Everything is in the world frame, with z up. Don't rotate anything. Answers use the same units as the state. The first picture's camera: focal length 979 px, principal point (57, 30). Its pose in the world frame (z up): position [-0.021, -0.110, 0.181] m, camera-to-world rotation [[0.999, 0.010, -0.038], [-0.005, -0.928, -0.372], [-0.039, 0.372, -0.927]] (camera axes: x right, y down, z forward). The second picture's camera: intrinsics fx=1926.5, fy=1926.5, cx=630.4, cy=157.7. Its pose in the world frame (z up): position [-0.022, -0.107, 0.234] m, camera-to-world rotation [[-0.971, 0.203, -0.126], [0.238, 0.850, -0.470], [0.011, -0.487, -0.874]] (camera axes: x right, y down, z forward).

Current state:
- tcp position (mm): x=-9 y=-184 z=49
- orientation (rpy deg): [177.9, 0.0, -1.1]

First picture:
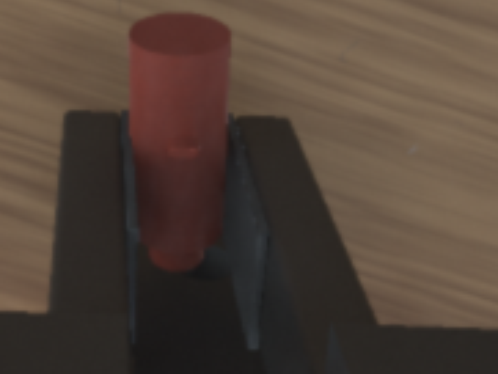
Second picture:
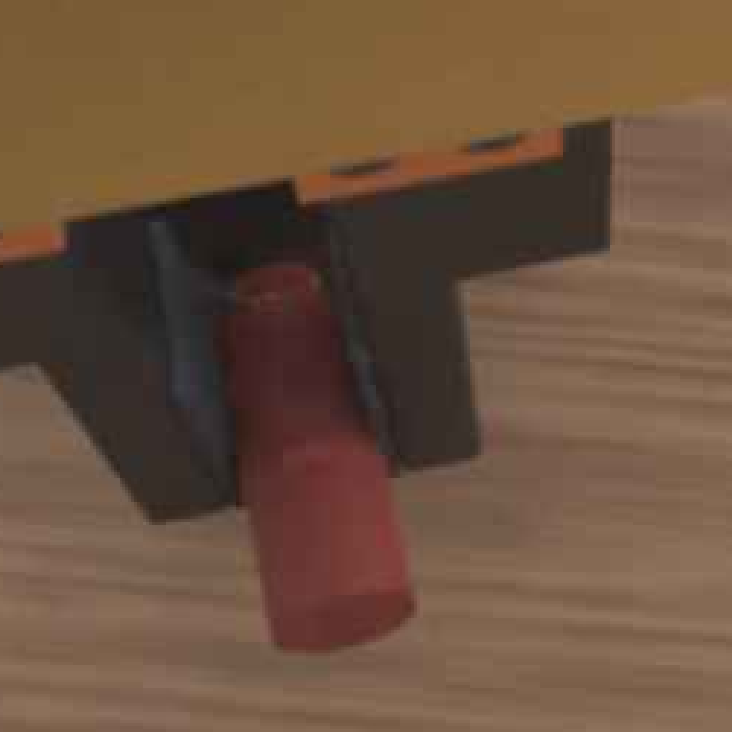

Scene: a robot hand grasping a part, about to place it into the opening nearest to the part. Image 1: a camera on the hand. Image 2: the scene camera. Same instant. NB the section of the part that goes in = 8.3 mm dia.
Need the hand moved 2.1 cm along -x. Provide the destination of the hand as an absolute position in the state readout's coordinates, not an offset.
x=-30 y=-184 z=49
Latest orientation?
[177.9, 0.0, -1.1]
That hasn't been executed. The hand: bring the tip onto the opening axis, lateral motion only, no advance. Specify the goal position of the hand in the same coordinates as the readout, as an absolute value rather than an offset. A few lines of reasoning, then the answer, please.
Now at x=-9 y=-184 z=49
Move by x=5 y=0 z=-3
x: -9 + 5 = -4
y: -184 + 0 = -184
z: 49 - 3 = 46
So: x=-4 y=-184 z=46
